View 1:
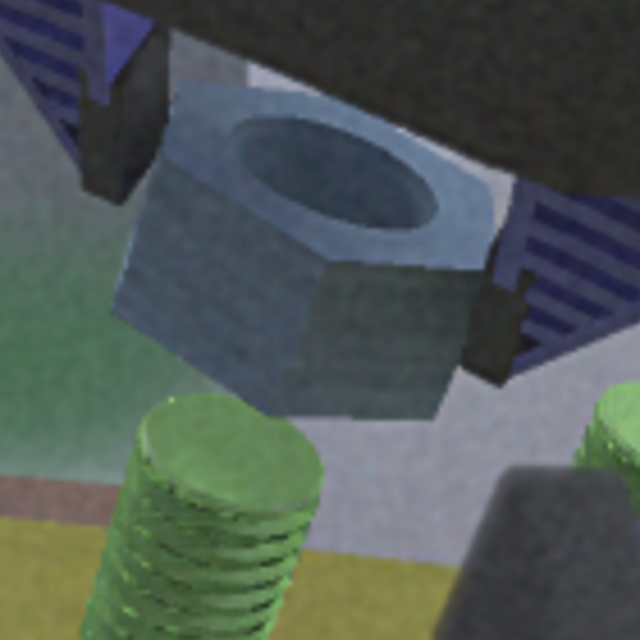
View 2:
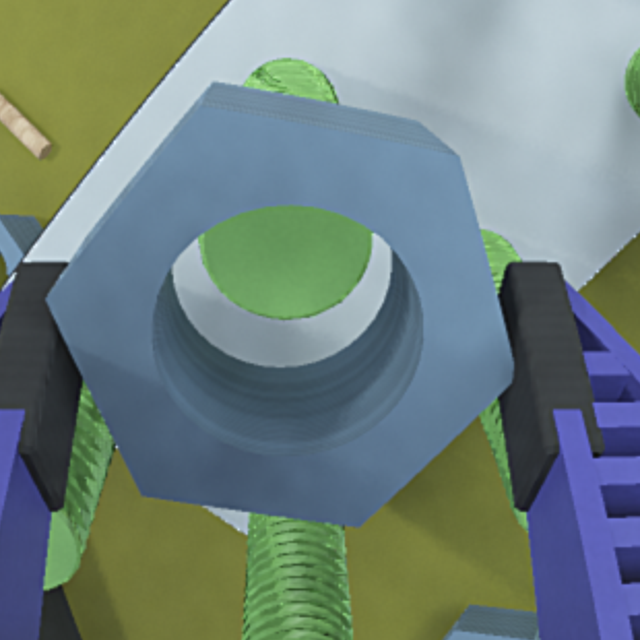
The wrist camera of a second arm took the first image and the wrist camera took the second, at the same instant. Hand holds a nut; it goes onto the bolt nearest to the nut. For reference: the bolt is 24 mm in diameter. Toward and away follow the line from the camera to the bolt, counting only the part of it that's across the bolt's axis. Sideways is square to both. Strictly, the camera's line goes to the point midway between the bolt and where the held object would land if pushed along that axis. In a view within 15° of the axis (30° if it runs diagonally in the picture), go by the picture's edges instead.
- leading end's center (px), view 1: [278, 321]
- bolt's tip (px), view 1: [234, 448]
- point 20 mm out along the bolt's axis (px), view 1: [278, 310]
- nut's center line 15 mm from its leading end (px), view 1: [319, 211]
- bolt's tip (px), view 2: [286, 242]
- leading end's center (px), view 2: [282, 267]
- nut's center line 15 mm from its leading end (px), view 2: [286, 316]
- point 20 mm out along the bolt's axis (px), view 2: [285, 305]
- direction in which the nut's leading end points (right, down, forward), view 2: [-0.04, -0.43, 0.90]
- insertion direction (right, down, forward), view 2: [0.00, -0.48, 0.88]
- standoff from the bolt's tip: 16.7 mm
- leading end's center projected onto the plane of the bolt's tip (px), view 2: [283, 219]
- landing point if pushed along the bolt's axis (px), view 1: [242, 434]
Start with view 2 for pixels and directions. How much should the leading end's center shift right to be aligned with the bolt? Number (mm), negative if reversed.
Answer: 0.4
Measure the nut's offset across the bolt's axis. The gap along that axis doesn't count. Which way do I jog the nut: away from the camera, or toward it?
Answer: away
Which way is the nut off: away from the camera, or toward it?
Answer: toward
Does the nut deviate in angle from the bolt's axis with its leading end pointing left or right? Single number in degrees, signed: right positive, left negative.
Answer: -2
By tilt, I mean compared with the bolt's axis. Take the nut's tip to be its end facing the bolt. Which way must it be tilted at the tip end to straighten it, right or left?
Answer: right
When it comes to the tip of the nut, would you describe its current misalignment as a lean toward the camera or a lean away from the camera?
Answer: Away
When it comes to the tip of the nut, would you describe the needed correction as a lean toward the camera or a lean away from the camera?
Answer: Toward
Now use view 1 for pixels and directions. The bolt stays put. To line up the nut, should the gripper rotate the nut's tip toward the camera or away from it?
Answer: Rotate the tip 3° away from the camera.
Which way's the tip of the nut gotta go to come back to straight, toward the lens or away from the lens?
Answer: Away
